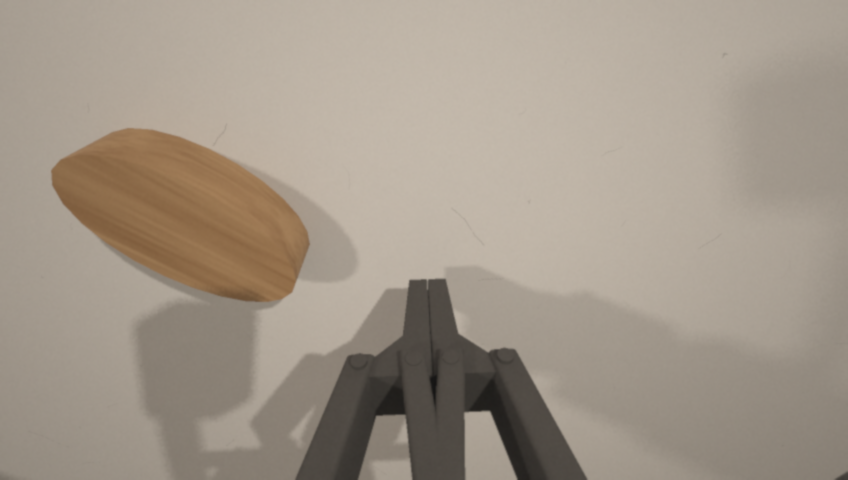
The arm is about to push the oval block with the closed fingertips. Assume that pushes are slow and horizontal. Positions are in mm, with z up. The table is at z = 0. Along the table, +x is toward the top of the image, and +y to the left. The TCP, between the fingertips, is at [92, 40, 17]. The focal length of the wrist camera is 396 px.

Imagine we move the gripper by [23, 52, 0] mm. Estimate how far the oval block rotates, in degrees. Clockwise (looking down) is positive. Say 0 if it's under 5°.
0
